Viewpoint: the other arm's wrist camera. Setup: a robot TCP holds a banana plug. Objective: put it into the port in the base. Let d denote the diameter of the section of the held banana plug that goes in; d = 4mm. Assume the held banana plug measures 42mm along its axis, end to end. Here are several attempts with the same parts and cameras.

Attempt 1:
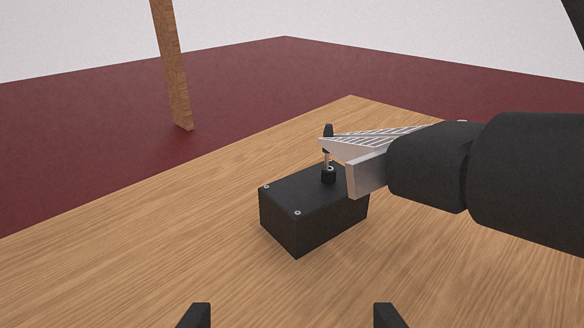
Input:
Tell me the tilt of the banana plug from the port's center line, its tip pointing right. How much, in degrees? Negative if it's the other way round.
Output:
0.0
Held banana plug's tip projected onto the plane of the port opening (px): x=325, y=169
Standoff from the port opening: 0 mm

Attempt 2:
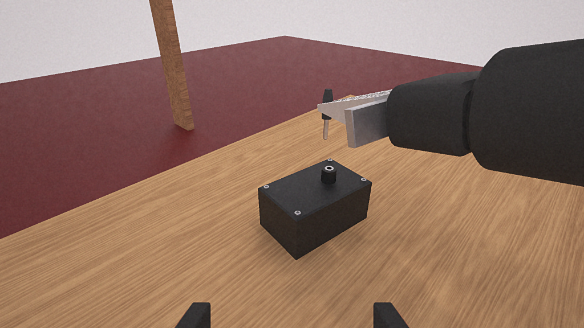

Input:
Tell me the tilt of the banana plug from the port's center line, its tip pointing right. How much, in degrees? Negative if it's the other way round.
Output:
-0.1
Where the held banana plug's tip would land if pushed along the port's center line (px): x=323, y=165
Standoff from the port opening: 26 mm

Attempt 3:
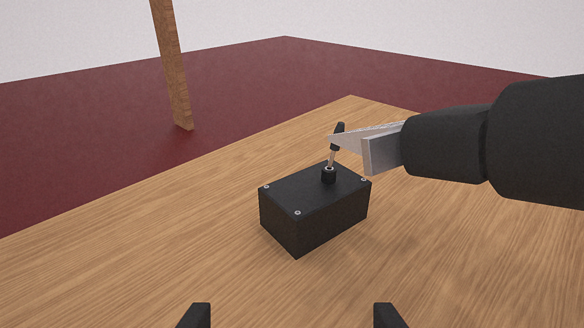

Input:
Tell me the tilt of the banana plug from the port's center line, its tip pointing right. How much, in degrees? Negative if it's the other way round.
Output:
-9.7
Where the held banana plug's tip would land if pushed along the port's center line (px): x=329, y=168
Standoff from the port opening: 1 mm

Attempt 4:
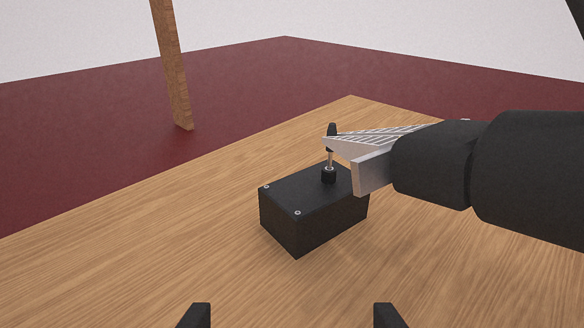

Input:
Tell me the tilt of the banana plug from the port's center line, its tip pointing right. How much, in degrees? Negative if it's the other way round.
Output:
0.0
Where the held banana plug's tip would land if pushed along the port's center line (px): x=329, y=168
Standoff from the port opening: 0 mm

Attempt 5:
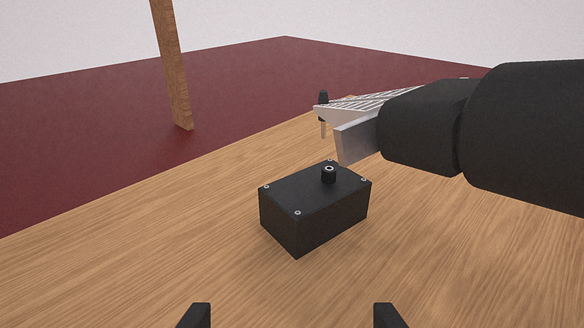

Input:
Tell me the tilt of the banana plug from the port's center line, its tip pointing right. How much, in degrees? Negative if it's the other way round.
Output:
2.7
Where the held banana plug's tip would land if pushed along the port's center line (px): x=321, y=165
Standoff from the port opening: 27 mm
